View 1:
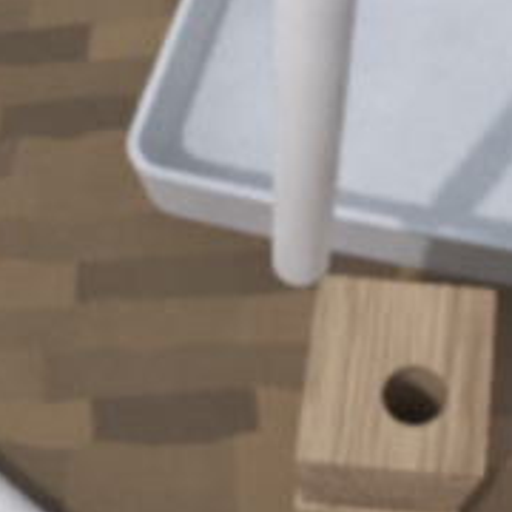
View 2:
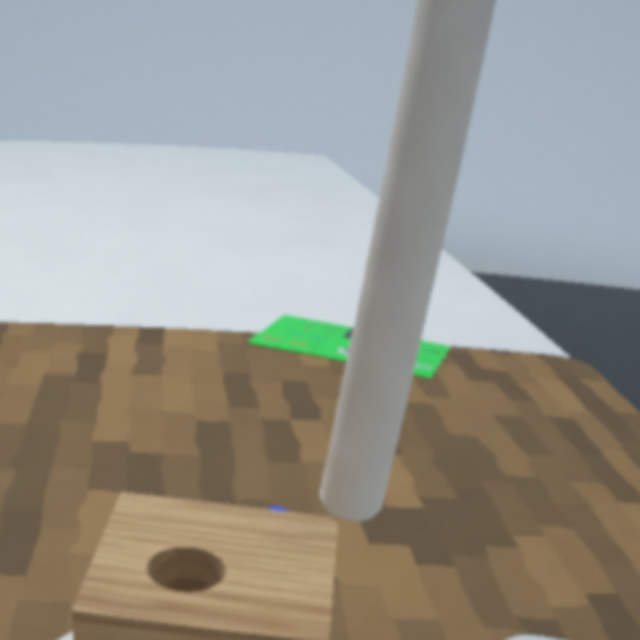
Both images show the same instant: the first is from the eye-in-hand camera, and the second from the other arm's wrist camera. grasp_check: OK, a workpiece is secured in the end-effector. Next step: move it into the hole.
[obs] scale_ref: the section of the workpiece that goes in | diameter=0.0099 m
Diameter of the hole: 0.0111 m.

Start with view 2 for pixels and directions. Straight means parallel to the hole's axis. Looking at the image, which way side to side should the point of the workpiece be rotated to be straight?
Right
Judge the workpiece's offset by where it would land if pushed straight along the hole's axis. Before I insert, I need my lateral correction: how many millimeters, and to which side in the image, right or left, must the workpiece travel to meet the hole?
23.0 mm, left
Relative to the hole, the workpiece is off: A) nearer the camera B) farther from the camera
B
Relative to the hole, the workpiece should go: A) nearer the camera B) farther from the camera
A
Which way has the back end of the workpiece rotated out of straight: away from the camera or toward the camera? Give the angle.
Toward the camera, 2°
